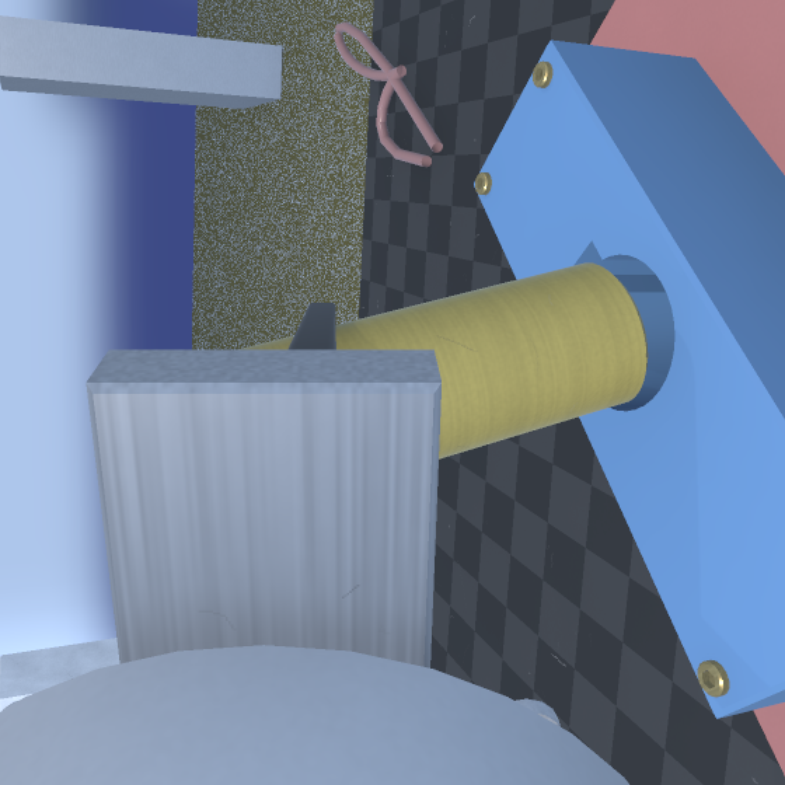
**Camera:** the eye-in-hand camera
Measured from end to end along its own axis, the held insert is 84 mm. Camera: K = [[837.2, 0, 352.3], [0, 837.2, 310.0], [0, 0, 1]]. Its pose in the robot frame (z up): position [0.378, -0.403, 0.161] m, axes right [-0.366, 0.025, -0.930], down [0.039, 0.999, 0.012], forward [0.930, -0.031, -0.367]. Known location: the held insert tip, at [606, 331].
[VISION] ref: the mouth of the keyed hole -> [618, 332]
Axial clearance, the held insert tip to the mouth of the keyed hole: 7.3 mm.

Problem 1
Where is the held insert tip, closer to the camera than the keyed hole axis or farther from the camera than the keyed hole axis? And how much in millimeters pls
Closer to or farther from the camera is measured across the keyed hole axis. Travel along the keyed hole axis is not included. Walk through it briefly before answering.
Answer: Tip at [606, 331], keyed hole at [618, 332]
Gap along the axis ≈ 7.3 mm
Pushed straight in, it lands at [637, 330]
Its miss has a component of 18.9 px closer to the camera
Scale that way ≈ 3.43 px/mm
Offset = 18.9 / 3.43 = 5.5 mm
So: 5.5 mm closer

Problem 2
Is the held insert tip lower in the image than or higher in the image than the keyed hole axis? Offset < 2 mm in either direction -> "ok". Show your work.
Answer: Tip at [606, 331], keyed hole at [618, 332]
Gap along the axis ≈ 7.3 mm
Pushed straight in, it lands at [637, 330]
Its miss has a component of 1.3 px up in the image
Scale that way ≈ 5.11 px/mm
Offset = 1.3 / 5.11 = 0.3 mm
So: ok

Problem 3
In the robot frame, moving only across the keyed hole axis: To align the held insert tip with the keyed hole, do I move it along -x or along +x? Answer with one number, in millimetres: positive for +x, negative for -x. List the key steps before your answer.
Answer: Move down in the image ≈ 0.3 mm, along [0.00, 1.00, 0.00]
Move farther from the camera ≈ 5.5 mm, along [1.00, 0.00, 0.00]
x: 0.3 × 0.0 + 5.5 × 1.0 = 5.5 mm
So: 5.5

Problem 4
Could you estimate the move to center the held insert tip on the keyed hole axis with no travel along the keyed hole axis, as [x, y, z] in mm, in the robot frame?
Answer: [5.5, 0.3, 0.0]

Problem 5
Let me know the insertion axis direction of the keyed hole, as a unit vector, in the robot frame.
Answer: [0.00, 0.00, -1.00]

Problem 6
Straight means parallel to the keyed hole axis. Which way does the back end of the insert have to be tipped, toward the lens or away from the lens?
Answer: Toward the lens

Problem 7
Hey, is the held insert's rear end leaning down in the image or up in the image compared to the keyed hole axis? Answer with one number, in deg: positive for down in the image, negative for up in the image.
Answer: 12

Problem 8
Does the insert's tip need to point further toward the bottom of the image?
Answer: Yes

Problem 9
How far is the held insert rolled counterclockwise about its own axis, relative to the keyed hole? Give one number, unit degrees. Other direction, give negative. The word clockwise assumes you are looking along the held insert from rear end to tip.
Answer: 33

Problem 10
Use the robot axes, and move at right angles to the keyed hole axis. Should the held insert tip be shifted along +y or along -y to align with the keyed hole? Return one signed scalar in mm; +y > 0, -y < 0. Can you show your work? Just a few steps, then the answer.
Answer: Move down in the image ≈ 0.3 mm, along [0.00, 1.00, 0.00]
Move farther from the camera ≈ 5.5 mm, along [1.00, 0.00, 0.00]
y: 0.3 × 1.0 + 5.5 × 0.0 = 0.3 mm
So: 0.3
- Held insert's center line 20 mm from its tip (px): [512, 357]
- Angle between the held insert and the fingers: 71°
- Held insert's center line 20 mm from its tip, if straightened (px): [515, 334]
